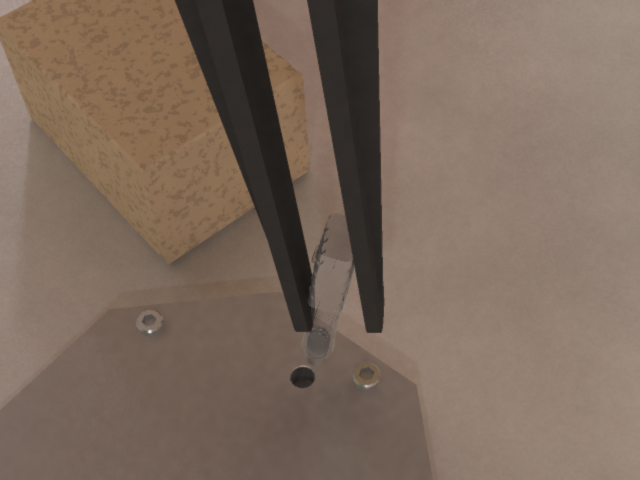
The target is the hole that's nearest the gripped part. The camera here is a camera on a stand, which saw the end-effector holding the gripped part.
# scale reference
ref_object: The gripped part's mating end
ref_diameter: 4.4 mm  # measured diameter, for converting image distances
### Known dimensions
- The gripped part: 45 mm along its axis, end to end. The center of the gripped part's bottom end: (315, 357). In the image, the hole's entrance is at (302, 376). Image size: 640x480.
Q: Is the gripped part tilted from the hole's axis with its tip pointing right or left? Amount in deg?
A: Left, 8°
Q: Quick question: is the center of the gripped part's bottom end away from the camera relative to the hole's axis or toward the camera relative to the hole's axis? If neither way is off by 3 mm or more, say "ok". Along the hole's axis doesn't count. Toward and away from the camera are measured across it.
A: ok
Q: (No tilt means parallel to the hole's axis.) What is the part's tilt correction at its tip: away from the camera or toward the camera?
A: The tip needs 4° toward the camera.
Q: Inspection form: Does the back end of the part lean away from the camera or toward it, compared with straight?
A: The back end leans 4° toward the camera.
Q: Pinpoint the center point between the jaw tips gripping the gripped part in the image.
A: (341, 318)
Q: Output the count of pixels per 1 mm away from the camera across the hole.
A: 4.2
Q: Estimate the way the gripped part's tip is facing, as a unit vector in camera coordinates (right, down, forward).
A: [-0.10, 0.54, 0.84]
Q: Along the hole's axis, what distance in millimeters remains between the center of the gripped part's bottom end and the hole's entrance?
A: 8.7 mm
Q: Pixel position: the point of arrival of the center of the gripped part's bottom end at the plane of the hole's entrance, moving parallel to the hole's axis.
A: (317, 378)
